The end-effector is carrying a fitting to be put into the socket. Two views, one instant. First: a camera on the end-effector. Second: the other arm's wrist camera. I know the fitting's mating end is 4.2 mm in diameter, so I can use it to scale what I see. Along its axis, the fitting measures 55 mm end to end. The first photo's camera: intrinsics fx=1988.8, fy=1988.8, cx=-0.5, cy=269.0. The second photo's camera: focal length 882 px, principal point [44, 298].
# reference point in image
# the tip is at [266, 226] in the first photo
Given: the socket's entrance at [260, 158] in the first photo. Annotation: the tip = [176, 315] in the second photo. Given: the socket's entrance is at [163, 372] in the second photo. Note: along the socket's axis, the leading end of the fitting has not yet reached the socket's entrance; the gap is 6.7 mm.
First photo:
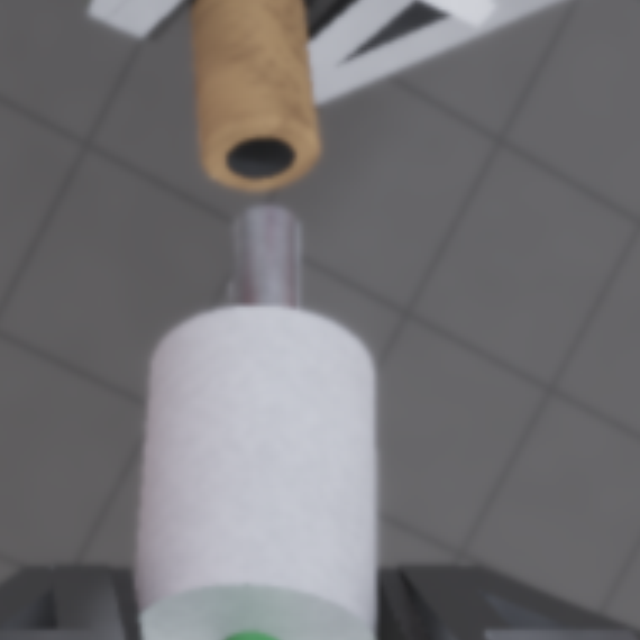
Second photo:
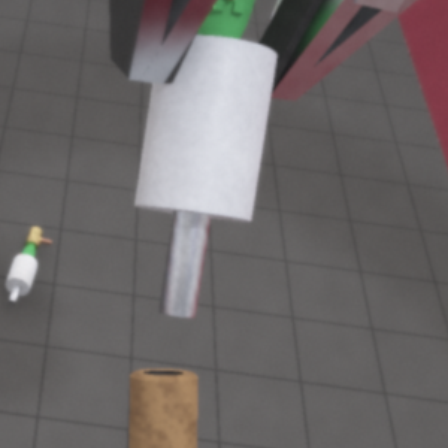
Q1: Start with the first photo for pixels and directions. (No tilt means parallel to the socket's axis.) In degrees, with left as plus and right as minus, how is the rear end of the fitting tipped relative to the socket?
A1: +5°
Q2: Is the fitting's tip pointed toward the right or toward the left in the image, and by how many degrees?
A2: Toward the right, 5°
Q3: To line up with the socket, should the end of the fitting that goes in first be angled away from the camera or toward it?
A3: toward
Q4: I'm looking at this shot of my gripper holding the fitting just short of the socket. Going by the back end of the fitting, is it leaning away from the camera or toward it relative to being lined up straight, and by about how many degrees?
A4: Toward the camera, 6°
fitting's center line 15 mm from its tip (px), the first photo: [260, 423]
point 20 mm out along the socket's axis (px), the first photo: [285, 426]
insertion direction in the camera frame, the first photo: [0.00, -0.83, 0.56]
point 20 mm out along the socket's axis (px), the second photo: [165, 197]
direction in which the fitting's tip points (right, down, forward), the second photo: [-0.14, 0.99, 0.07]
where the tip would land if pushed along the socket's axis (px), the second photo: [176, 374]
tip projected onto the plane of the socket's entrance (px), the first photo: [258, 141]
